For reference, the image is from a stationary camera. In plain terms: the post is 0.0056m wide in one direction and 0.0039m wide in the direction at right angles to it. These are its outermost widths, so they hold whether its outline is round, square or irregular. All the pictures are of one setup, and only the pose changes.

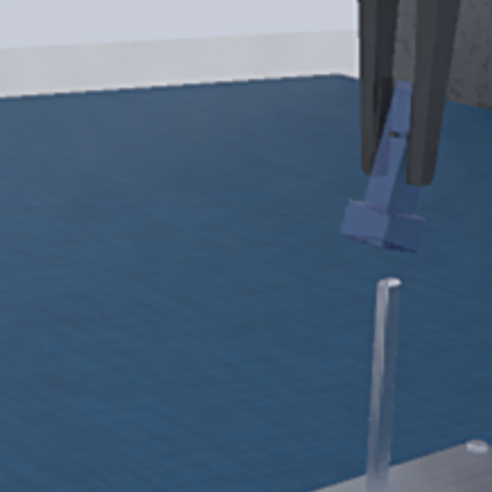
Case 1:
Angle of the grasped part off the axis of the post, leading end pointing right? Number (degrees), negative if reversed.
-12
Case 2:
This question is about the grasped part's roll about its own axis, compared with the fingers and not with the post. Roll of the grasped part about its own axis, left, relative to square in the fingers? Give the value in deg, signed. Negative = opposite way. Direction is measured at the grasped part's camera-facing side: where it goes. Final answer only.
-1
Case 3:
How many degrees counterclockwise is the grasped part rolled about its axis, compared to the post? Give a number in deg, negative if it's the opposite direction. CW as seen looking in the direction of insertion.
2
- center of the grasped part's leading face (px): (378, 243)
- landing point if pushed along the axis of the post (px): (376, 280)
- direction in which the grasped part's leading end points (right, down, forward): [-0.25, 0.95, 0.16]

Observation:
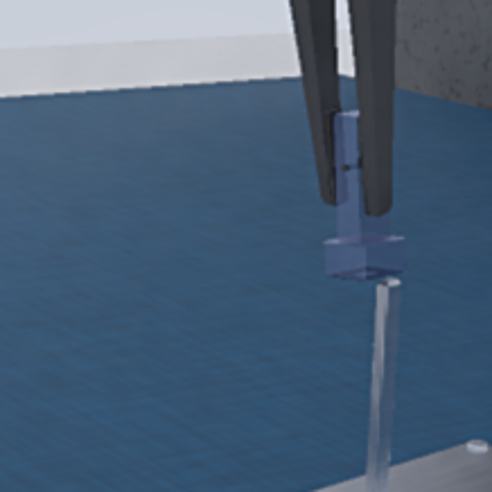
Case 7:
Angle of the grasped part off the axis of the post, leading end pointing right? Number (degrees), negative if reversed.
5
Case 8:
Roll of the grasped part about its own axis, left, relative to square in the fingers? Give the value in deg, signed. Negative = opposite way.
0
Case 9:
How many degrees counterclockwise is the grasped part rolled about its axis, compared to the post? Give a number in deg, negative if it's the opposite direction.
0
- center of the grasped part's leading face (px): (365, 273)
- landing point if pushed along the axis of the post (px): (365, 279)
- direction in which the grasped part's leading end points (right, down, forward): [0.05, 0.98, 0.17]

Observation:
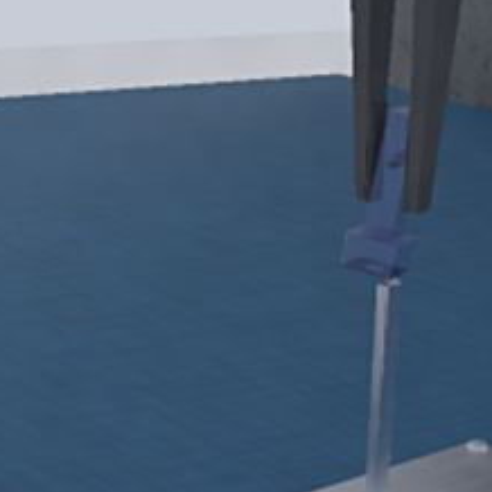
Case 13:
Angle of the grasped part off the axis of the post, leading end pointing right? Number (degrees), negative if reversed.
-9
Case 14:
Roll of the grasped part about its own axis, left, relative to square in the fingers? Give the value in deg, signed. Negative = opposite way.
-24
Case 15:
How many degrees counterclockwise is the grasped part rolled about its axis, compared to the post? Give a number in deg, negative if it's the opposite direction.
23
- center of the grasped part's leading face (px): (375, 267)
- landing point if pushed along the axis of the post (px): (374, 278)
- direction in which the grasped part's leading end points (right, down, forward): [-0.19, 0.95, 0.25]

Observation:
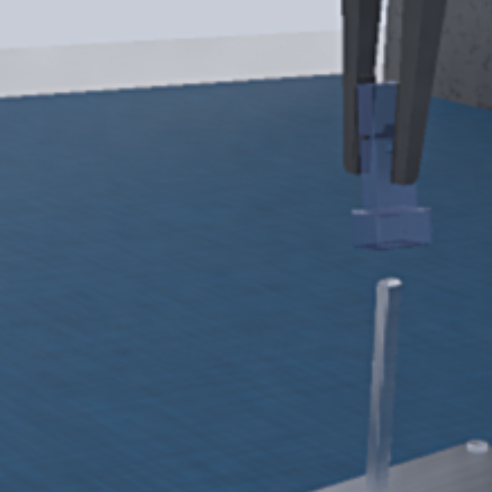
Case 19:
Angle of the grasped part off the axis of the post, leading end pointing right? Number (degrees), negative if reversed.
6
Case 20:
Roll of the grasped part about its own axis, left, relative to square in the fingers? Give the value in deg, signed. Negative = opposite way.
17
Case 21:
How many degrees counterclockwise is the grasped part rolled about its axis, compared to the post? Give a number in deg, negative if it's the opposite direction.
-17
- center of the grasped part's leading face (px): (392, 245)
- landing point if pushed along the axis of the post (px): (389, 279)
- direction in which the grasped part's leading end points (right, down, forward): [0.07, 0.99, 0.13]

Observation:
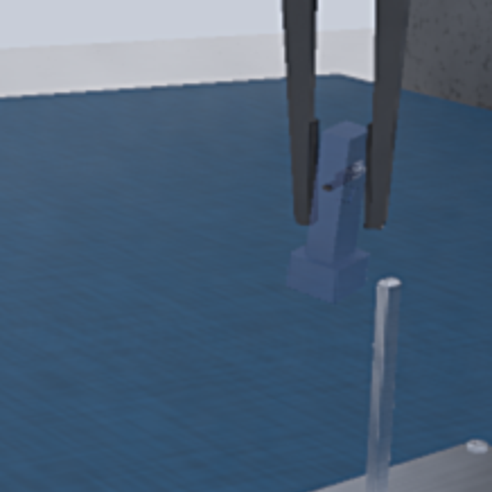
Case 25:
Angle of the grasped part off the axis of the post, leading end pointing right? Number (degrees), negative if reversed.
-5
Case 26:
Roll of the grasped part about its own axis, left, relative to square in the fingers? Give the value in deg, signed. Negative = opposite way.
20
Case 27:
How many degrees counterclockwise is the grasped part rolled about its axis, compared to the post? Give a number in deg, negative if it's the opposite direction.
14
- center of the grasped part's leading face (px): (325, 286)
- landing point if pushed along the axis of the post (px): (325, 293)
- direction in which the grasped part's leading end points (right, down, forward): [-0.10, 0.91, 0.40]

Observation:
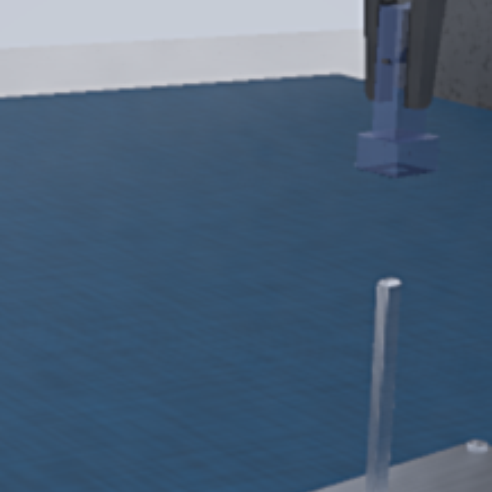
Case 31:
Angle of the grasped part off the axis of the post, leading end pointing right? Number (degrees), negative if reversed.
0
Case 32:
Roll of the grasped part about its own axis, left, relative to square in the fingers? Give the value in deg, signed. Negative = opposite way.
0
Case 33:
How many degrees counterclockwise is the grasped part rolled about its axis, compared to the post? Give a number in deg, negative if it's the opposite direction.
0
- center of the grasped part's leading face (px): (396, 170)
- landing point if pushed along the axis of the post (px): (389, 279)
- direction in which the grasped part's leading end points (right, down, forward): [-0.03, 0.97, 0.25]

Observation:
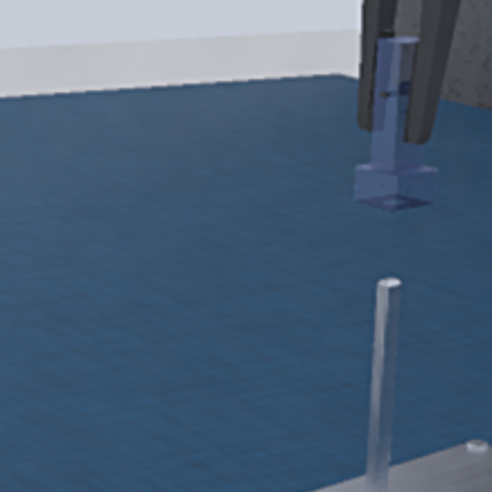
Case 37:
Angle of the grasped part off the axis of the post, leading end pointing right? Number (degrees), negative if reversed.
0
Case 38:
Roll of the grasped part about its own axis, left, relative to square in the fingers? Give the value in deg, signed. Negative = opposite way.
5
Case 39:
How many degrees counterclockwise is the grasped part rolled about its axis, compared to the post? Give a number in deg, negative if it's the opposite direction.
0
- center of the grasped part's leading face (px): (394, 202)
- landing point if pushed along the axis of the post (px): (389, 279)
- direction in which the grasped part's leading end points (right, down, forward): [-0.03, 0.97, 0.25]
